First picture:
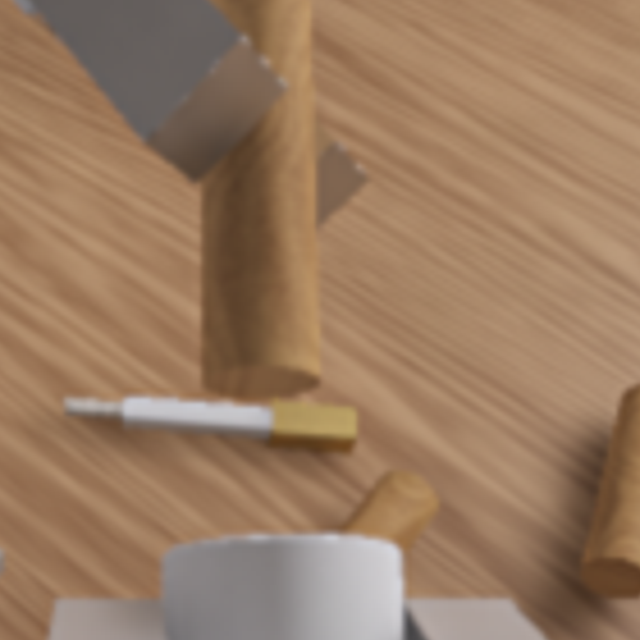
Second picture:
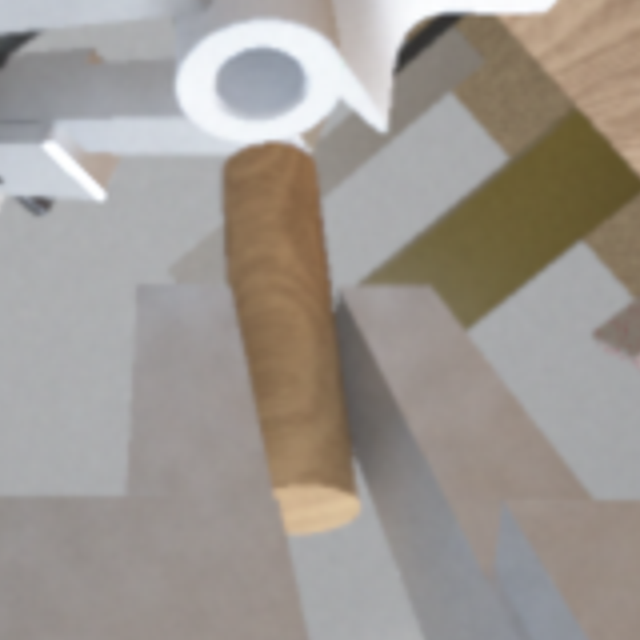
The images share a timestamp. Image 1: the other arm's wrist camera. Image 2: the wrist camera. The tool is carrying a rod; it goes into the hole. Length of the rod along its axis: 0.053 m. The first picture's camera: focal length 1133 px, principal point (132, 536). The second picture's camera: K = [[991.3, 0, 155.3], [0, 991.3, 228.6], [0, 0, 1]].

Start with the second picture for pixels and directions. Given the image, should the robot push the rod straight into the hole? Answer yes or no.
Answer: No. Move the rod 1.9 mm to the far side. Then slide it straight in.
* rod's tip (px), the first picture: (260, 384)
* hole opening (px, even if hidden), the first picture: (279, 553)
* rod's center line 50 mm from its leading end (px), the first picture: (253, 13)
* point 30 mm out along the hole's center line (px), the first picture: (274, 312)
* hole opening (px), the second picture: (259, 85)
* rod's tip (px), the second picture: (268, 173)
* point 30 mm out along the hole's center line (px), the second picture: (271, 226)
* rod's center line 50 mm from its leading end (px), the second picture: (295, 483)
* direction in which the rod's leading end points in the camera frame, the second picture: [0.00, -0.79, 0.62]
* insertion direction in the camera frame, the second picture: [0.00, -0.79, 0.62]
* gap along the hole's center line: 21.2 mm
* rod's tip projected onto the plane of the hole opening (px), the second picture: (260, 76)
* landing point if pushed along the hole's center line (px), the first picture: (264, 554)
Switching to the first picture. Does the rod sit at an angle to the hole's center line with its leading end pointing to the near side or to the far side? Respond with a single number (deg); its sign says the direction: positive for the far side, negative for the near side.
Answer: 0
